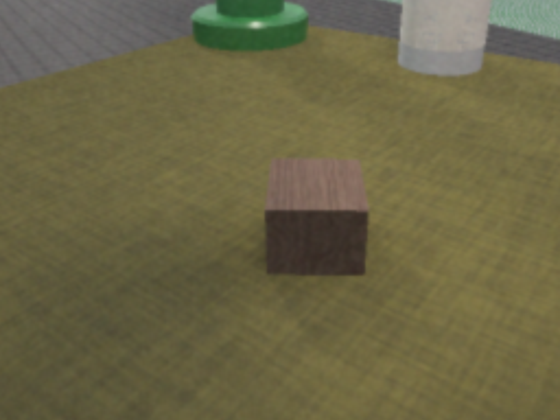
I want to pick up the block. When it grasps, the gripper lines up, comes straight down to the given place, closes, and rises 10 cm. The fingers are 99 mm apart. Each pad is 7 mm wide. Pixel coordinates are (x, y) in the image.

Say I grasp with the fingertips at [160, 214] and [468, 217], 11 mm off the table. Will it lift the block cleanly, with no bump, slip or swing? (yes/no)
yes
